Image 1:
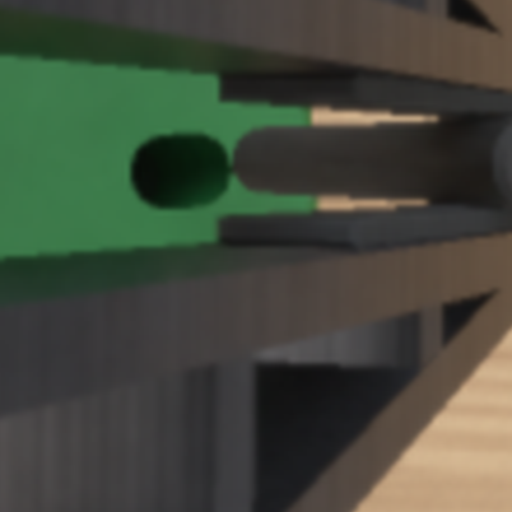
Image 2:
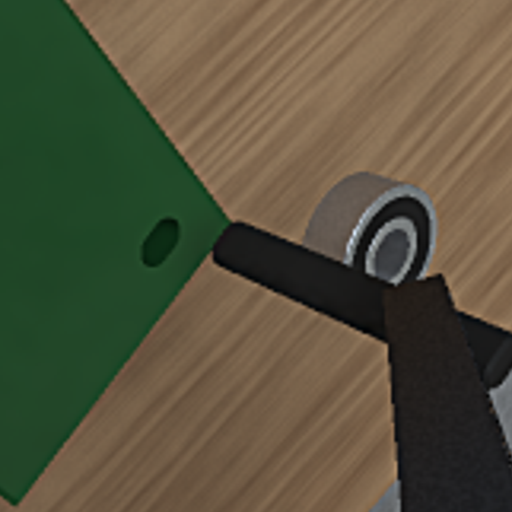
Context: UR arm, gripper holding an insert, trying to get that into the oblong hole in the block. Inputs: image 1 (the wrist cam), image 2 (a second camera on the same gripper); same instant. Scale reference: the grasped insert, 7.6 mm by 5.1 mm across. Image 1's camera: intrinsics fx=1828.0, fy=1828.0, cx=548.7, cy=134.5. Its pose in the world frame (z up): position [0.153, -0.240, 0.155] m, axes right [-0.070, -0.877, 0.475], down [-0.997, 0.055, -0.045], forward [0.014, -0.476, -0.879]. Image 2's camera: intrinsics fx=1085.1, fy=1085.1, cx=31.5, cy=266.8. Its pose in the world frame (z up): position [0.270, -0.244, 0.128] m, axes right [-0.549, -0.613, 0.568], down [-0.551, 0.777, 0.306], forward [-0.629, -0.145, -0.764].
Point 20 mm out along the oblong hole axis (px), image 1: [264, 163]
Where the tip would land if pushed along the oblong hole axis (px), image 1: [229, 164]

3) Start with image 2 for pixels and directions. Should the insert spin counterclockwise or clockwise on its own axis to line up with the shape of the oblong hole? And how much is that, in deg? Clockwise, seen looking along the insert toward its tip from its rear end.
0.0 degrees

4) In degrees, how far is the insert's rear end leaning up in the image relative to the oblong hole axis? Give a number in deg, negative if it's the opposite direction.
-1.0

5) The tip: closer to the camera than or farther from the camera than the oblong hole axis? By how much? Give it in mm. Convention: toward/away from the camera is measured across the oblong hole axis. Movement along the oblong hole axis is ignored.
Farther, 1 mm

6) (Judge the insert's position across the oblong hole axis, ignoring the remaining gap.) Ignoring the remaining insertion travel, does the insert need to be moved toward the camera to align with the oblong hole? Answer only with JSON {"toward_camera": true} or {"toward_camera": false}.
{"toward_camera": true}
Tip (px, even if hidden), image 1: [276, 159]
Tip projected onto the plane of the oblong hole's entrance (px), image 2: [175, 221]
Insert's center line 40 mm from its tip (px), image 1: [510, 161]
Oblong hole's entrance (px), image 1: [181, 171]
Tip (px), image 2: [226, 242]
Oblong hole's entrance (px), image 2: [160, 242]

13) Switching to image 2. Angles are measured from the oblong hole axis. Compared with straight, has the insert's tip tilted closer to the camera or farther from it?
Closer to the camera.

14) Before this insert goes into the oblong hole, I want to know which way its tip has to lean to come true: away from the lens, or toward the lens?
Away from the lens
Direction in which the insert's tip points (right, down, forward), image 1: [-0.47, 0.01, 0.88]
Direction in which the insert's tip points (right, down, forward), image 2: [-0.58, -0.33, 0.74]
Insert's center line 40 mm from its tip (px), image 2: [463, 345]
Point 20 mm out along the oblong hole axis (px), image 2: [253, 283]

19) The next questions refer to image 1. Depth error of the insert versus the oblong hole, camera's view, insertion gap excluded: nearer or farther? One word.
farther
